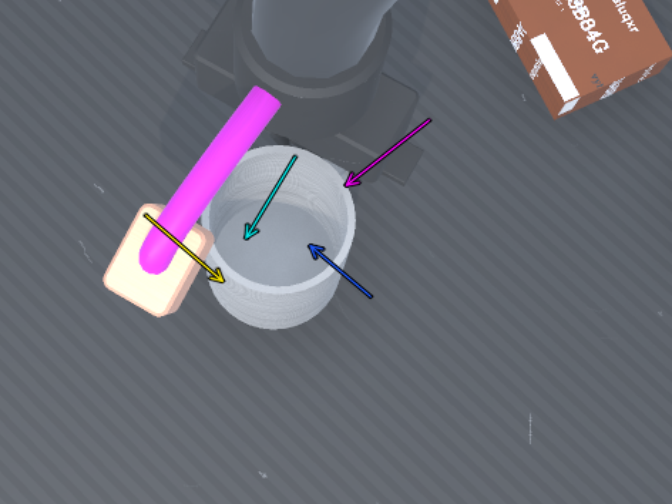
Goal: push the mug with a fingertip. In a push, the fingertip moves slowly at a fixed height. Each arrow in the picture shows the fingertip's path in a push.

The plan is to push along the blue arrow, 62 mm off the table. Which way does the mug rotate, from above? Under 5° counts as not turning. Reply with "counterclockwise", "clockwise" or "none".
none
